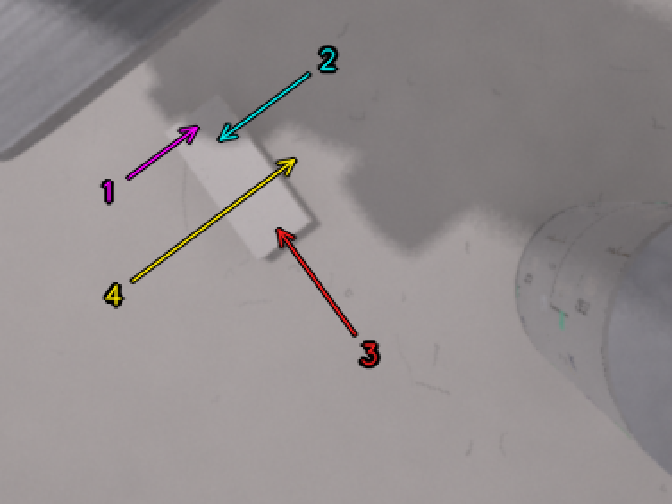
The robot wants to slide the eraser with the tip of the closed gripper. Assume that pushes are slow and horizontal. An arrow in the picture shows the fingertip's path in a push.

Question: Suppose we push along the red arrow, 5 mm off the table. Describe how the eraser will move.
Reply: It slides along with almost no turn.
